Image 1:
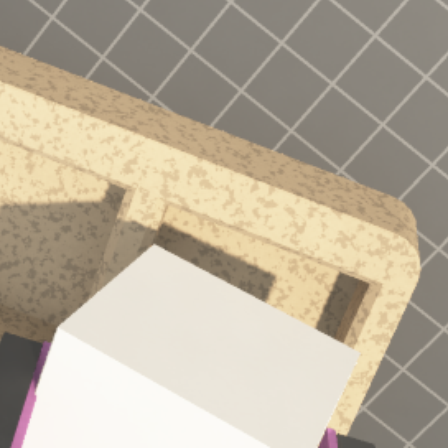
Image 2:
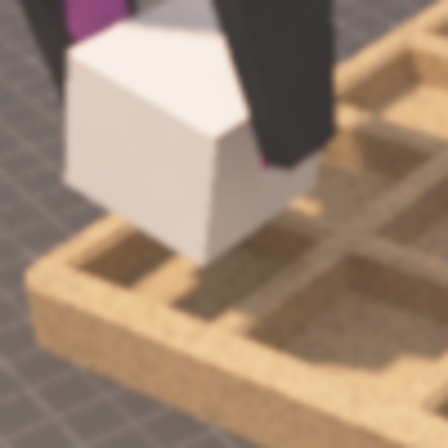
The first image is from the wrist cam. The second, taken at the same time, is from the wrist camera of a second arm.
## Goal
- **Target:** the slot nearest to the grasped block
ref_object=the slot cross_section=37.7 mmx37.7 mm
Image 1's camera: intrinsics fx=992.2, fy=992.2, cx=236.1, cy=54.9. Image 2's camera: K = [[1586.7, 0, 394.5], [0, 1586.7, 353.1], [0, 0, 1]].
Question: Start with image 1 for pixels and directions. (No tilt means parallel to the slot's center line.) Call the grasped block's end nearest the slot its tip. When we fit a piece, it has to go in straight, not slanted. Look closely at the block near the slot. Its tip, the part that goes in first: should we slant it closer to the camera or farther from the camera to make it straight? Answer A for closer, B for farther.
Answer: A
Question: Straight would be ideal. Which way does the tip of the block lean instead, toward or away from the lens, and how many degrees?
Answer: Away from the lens, 2°
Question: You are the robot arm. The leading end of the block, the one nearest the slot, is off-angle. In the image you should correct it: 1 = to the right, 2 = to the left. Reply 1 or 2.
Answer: 2
